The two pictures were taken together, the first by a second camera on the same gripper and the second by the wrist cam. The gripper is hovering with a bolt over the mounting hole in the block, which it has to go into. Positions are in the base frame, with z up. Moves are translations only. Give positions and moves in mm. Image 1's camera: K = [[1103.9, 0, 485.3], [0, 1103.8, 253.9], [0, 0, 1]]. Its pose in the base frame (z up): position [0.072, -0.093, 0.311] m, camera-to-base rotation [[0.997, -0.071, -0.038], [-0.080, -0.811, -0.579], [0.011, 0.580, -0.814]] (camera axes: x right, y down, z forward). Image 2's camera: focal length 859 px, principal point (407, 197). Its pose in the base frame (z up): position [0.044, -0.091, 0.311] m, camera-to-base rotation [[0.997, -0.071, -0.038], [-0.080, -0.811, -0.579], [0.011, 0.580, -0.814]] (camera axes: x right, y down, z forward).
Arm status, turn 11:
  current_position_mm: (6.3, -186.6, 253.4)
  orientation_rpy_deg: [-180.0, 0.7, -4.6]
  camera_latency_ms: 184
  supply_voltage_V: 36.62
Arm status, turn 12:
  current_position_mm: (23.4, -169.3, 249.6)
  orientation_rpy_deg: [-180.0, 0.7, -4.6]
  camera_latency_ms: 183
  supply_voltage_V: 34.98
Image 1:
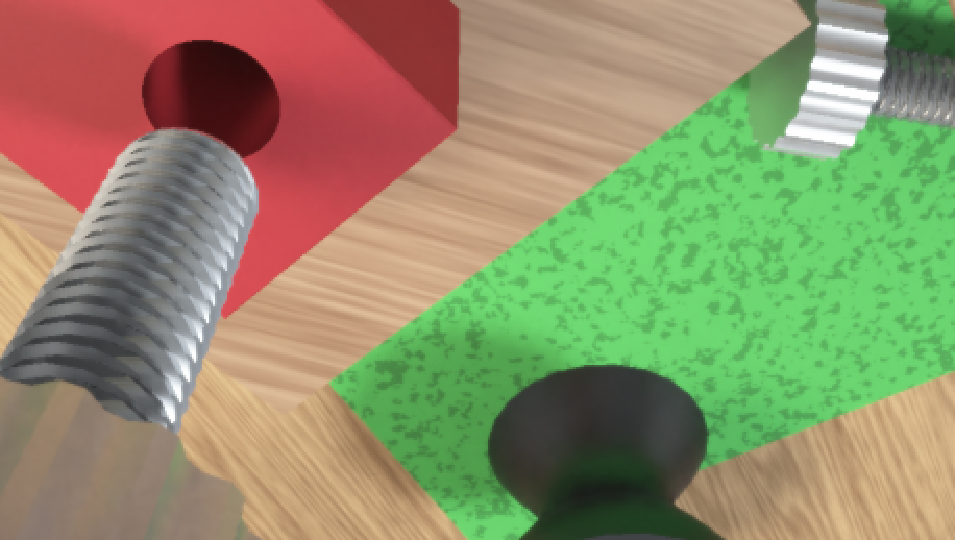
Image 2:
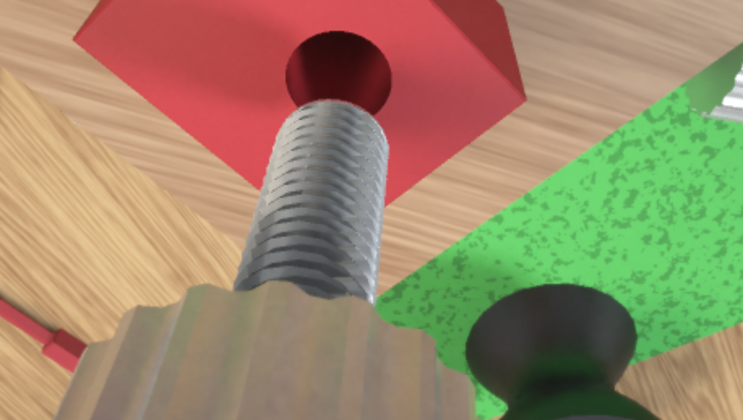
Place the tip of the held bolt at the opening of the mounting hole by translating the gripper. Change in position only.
(0.4, 3.1, -18.7)
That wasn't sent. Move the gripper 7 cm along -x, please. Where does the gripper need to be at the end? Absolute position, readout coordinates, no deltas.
(-46.6, -169.3, 249.6)
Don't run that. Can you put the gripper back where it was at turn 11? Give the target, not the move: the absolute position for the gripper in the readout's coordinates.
(6.3, -186.6, 253.4)
